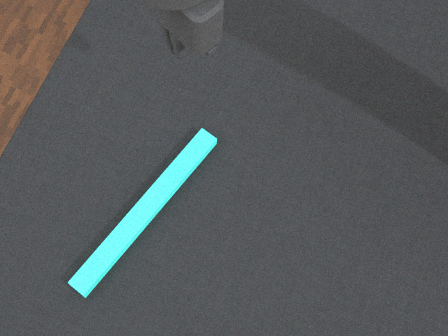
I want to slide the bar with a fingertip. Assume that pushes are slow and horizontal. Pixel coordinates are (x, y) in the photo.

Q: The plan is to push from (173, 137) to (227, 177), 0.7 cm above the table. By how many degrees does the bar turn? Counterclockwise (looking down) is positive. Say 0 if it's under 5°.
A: -27
